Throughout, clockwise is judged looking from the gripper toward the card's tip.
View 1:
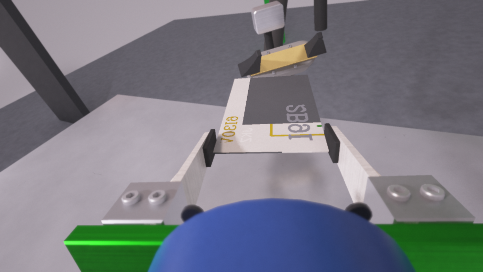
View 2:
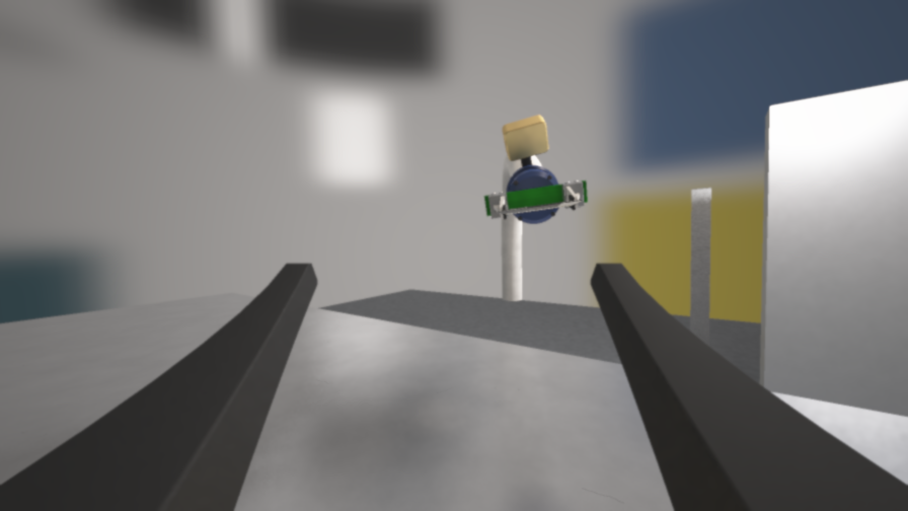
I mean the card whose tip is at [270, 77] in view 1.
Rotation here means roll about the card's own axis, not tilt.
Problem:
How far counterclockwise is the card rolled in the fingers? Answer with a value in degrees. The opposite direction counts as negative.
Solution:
0
